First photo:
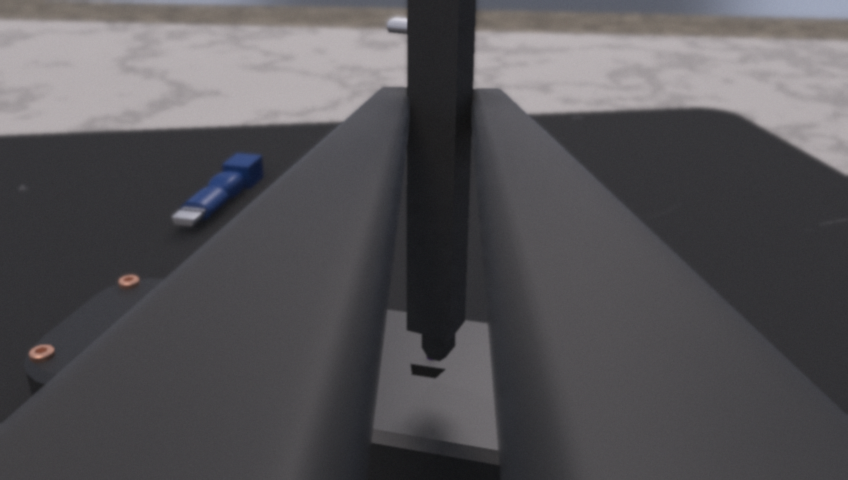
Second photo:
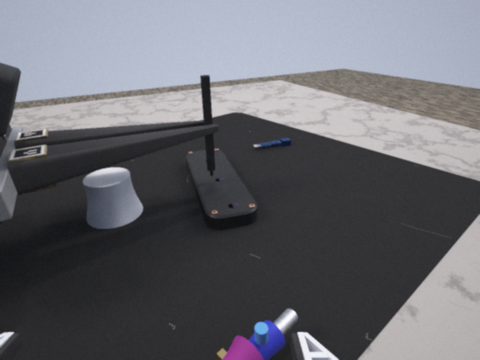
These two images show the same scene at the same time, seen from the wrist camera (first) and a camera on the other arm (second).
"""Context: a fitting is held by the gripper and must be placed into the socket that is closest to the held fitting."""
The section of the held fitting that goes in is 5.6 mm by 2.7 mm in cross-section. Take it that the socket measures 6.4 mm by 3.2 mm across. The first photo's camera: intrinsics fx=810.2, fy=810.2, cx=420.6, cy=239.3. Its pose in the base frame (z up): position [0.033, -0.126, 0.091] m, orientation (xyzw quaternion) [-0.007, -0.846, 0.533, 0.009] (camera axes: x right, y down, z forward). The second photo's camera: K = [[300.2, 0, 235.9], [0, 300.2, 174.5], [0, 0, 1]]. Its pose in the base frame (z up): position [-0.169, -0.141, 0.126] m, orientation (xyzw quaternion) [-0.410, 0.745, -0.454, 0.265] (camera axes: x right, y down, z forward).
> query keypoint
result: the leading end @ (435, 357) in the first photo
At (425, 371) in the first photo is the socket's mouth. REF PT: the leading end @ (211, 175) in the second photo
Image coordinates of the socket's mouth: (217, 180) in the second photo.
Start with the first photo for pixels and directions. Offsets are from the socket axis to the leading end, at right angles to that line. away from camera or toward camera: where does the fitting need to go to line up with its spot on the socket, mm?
away from camera, 5.6 mm

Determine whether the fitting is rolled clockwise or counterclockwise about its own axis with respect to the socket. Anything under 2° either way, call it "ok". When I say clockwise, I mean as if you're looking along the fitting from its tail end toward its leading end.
Clockwise

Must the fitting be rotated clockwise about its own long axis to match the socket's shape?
No

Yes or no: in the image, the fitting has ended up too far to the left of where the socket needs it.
No

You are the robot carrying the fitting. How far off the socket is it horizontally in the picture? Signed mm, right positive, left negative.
+1.5 mm
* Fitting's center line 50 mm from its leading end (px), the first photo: (441, 45)
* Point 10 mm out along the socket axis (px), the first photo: (426, 321)
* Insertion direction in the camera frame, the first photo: [-0.01, 0.90, 0.43]
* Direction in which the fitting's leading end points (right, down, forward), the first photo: [-0.01, 0.90, 0.43]
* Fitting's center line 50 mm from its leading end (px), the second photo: (207, 114)
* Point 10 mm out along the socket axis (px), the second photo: (216, 169)
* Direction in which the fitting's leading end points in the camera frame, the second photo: [0.02, 0.89, 0.45]
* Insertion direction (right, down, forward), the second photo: [0.02, 0.89, 0.45]
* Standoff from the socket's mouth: 6.5 mm
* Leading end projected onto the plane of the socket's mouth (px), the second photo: (212, 182)
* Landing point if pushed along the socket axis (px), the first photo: (434, 391)

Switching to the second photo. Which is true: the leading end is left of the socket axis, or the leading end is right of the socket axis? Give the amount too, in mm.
Left, 4.5 mm

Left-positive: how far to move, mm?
-4.5 mm
